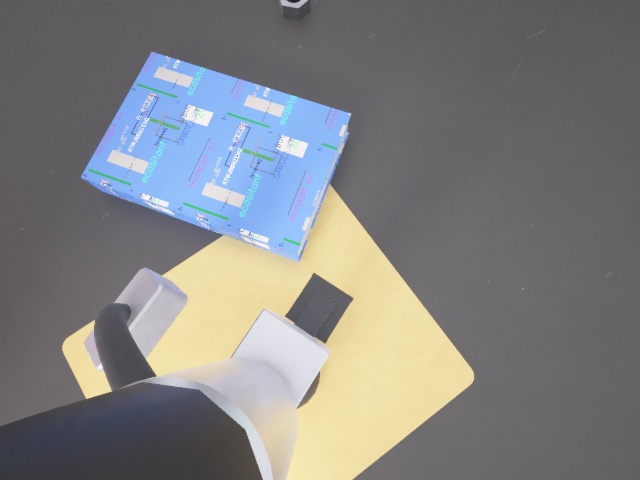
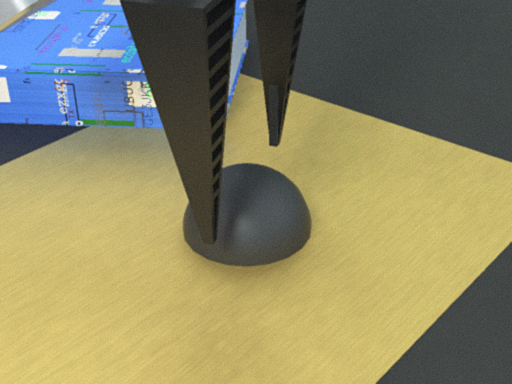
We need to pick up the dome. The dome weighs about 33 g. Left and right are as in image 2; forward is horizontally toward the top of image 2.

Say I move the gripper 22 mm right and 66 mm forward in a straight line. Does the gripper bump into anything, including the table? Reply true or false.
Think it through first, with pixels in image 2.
Path of the gripper's tip: [246, 187] to [288, 121]
Height above the table: 21 mm to 21 mm
After 19 mm, a finger hits the dome at [231, 212].
Answer: true
